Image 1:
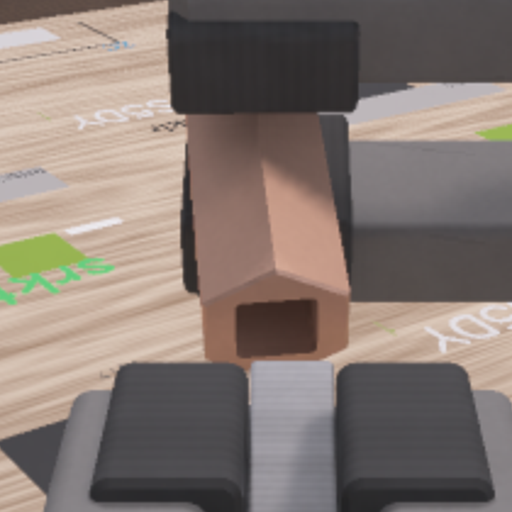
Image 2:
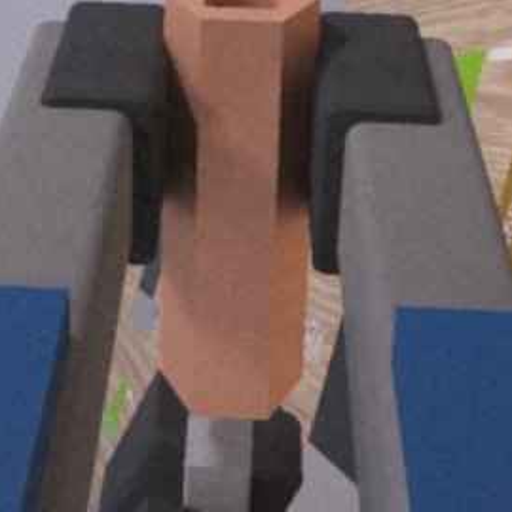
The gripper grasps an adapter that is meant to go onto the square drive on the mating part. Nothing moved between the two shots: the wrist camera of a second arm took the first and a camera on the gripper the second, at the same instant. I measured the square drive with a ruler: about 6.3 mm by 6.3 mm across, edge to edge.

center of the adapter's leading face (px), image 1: [276, 328]
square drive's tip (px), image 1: [292, 388]
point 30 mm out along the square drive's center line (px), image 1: [292, 137]
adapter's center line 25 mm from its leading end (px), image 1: [250, 127]
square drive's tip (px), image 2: [219, 440]
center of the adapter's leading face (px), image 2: [231, 375]
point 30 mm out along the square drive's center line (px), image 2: [233, 184]
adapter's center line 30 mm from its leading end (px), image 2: [239, 91]
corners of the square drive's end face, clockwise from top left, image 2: [188, 412], [252, 416], [251, 470], [184, 465]
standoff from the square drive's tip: 7.0 mm
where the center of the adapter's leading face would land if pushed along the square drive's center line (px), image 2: [228, 430]
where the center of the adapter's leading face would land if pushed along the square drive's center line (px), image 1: [276, 395]
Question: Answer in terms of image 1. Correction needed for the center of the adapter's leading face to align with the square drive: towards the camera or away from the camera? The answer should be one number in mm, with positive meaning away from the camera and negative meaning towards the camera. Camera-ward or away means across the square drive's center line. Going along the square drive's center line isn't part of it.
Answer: -0.9
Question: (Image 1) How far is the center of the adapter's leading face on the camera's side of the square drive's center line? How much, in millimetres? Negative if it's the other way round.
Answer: -0.9
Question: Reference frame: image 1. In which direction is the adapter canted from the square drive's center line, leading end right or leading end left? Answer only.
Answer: right
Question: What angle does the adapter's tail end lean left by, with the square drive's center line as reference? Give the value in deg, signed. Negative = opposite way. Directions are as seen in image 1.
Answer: 6.0
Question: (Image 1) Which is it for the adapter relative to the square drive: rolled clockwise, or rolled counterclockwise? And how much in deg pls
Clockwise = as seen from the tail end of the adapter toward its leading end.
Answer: 0.0 deg
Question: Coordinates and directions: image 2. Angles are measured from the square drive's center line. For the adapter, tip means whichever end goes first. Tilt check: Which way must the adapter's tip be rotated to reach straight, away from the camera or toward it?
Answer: The tip must be rotated 6.0° away from the camera.
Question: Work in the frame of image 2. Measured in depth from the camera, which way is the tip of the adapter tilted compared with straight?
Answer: Toward the camera
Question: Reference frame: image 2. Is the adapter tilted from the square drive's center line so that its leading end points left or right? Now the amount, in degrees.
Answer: right, 1.3 deg
